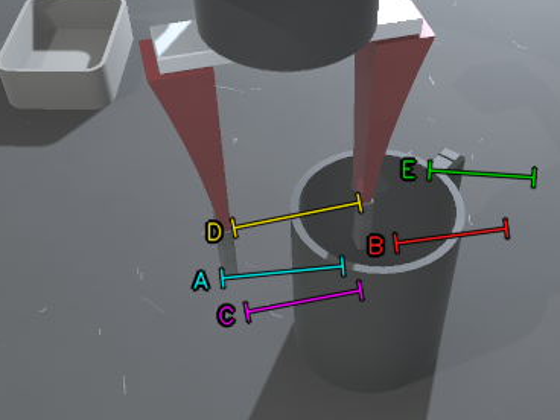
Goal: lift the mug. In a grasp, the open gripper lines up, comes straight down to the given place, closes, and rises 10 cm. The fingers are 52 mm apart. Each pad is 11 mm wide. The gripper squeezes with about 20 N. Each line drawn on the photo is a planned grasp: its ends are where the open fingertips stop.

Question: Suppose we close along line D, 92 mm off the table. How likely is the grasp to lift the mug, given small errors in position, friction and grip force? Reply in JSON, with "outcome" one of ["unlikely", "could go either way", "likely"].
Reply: {"outcome": "unlikely"}
